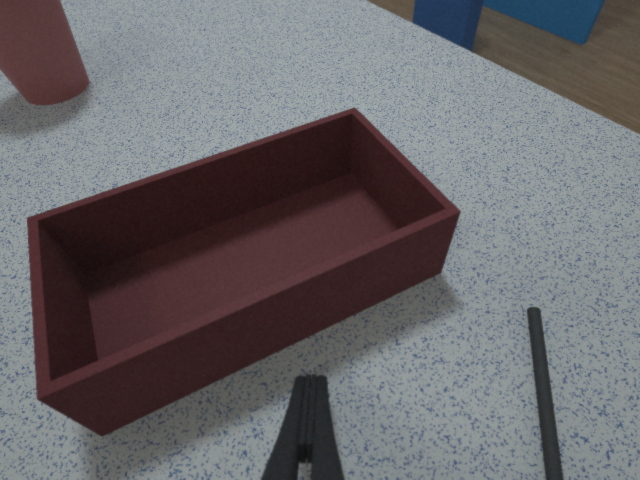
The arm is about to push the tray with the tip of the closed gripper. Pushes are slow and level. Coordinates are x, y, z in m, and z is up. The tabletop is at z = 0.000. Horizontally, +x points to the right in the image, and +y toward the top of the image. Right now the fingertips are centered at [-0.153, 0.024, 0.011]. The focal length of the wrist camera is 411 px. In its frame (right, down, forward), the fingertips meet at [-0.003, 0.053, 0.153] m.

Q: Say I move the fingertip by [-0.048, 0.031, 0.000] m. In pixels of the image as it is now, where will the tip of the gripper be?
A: [200, 312]

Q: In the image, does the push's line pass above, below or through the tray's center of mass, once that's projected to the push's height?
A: Below it

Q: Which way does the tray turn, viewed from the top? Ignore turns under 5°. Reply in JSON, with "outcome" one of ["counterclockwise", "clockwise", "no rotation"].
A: {"outcome": "clockwise"}

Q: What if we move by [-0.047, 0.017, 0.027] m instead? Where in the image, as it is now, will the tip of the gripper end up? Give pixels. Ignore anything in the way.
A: [173, 309]

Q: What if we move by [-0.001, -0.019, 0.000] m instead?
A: [308, 436]
